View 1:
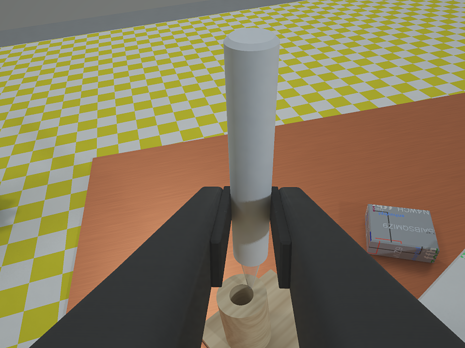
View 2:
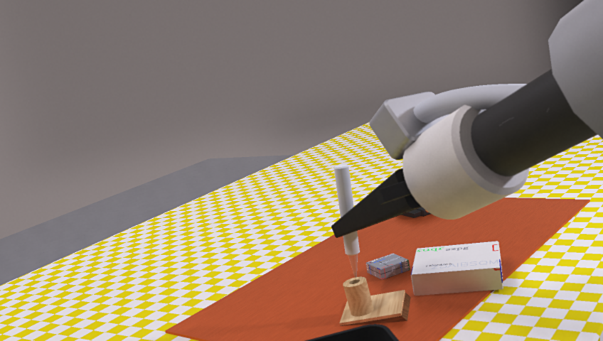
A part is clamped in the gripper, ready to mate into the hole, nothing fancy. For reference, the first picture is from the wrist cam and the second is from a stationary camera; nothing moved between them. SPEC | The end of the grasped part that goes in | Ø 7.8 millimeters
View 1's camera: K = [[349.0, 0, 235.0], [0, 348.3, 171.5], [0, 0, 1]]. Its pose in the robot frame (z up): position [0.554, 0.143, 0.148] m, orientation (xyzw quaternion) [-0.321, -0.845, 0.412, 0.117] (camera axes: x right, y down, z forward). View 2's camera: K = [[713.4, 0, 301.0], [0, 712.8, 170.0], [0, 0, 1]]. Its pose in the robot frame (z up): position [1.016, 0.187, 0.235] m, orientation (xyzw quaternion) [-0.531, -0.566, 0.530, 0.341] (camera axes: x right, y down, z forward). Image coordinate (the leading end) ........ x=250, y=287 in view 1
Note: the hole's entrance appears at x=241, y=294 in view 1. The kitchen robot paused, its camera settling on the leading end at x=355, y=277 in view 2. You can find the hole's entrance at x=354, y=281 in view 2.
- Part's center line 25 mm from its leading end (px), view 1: x=250, y=241
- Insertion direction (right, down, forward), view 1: [0.12, 0.81, 0.58]
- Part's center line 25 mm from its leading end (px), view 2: x=351, y=246
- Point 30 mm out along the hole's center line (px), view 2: x=344, y=245
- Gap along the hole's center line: 2.1 mm
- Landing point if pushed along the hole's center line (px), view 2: x=356, y=279
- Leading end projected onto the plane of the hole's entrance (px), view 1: x=250, y=290

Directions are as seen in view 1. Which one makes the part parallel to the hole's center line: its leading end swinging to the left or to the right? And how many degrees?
Right, 5°

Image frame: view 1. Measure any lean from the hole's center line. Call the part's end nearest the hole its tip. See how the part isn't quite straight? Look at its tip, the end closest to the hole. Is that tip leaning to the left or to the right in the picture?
Left

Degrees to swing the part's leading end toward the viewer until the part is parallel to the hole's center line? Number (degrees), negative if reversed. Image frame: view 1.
5

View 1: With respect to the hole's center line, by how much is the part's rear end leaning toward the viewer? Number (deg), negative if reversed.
5

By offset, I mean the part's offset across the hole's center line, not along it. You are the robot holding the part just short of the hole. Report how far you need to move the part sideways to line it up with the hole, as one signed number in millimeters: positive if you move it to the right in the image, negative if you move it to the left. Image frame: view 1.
-3.5 mm

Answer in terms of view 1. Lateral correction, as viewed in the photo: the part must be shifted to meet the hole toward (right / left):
Left
